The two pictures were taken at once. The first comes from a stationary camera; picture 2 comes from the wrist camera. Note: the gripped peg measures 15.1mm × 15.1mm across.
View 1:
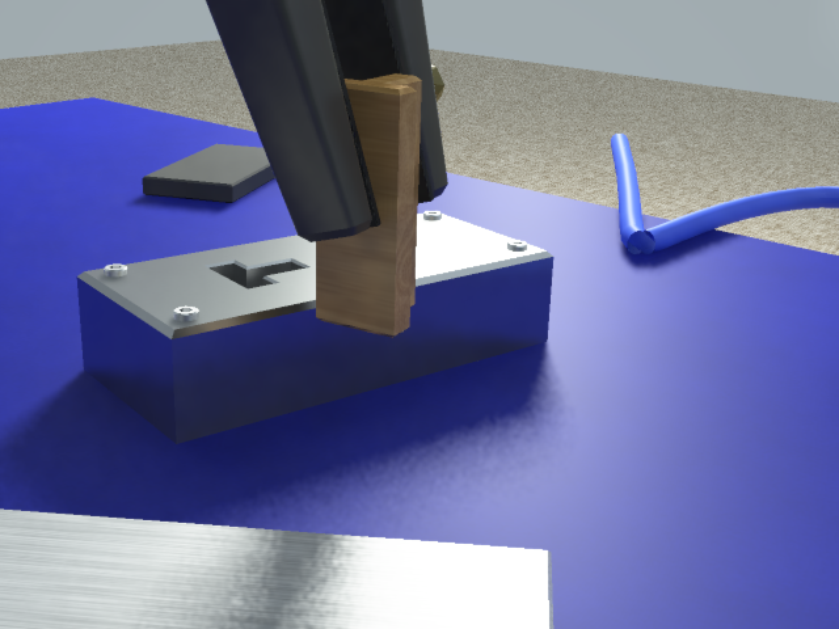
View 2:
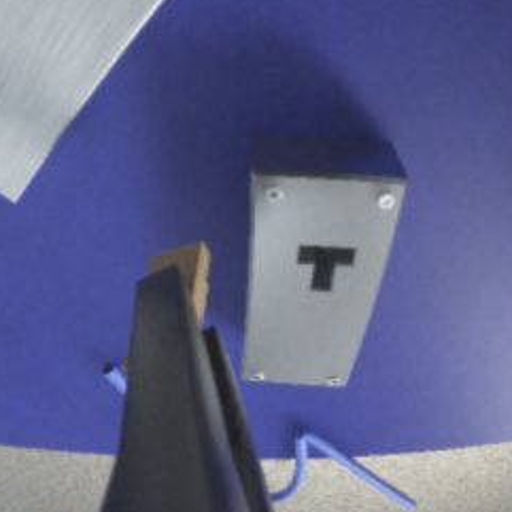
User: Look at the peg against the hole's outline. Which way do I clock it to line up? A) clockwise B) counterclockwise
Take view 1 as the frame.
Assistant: A
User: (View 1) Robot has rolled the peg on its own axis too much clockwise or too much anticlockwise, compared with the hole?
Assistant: anticlockwise
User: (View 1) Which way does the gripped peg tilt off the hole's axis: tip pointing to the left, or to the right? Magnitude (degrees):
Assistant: 0°
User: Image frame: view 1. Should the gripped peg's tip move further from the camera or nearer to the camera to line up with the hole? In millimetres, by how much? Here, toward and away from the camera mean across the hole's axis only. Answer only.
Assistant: 32.1 mm further
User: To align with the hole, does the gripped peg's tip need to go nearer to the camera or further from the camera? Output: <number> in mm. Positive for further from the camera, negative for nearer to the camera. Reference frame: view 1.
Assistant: 32.1
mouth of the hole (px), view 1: (263, 269)
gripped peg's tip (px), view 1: (378, 317)
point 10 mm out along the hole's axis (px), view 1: (263, 219)
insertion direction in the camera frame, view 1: [-0.03, 0.94, 0.34]
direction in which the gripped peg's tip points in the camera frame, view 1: [-0.03, 0.94, 0.34]
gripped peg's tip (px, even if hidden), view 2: (188, 266)
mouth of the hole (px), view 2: (324, 269)
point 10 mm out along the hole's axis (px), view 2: (327, 296)
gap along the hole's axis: 1.9 mm
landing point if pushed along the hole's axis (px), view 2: (189, 261)
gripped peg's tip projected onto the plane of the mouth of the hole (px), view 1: (378, 327)
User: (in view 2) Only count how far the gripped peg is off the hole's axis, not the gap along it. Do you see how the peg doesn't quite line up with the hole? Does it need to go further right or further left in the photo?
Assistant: It needs to go further right.
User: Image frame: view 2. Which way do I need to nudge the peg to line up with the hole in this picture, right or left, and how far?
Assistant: Right, 38.2 mm
